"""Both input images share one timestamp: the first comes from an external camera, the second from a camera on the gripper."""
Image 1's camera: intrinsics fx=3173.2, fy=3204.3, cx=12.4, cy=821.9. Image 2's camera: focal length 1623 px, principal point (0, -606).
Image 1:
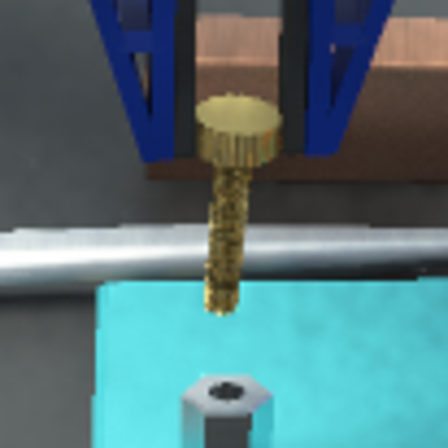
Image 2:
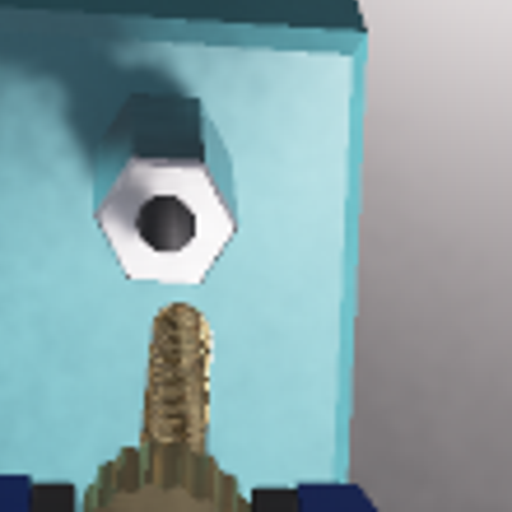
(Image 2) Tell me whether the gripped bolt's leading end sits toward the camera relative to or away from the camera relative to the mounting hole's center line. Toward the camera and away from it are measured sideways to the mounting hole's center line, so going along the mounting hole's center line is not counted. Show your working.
Image 2: leading end at (181, 330), mounting hole at (166, 224)
Image 1: leading end at (220, 307), mounting hole at (227, 391)
Let g be the gap along the axis, d the offset away from image 2's camera, and s the offset to the right in image 2
s ≈ 0.7 mm
In image 2 it looks 6.2 mm out along the axis: 0.49 g + 0.87 d = 6.2
In image 1 it looks 9.3 mm out along the axis: 0.89 g + 0.46 d - 0.05 s = 9.3
Solving: g = 9.6 mm, d = 1.7 mm
Final answer: Away
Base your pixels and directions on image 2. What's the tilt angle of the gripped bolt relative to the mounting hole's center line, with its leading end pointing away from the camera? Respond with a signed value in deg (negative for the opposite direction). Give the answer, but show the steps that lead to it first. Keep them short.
Leading end at (181, 330)
10 mm back along its center line: (175, 422)
If it were straight, that would be at (186, 433)
The difference has a component of 10.4 px toward the camera
At about 16.24 px/mm, that's 10.4 / 16.24 = 0.6 mm
Its back end leans asin(0.6 / 10) = 3° that way, so its leading end points away from the camera
Final answer: 3
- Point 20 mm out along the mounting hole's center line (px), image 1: (229, 227)
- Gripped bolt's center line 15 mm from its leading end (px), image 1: (231, 185)
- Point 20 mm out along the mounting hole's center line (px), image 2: (173, 409)
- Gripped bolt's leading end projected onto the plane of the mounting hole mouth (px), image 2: (177, 248)
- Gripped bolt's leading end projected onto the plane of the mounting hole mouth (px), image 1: (219, 384)
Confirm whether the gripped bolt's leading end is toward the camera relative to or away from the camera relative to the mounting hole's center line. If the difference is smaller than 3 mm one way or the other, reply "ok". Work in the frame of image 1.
ok
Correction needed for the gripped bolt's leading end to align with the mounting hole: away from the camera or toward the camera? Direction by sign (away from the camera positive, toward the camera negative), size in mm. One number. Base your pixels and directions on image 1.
-1.7
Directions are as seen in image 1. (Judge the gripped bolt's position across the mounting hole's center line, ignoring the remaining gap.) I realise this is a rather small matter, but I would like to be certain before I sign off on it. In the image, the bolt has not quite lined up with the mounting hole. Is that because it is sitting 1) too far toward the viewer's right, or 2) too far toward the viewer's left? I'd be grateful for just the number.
2
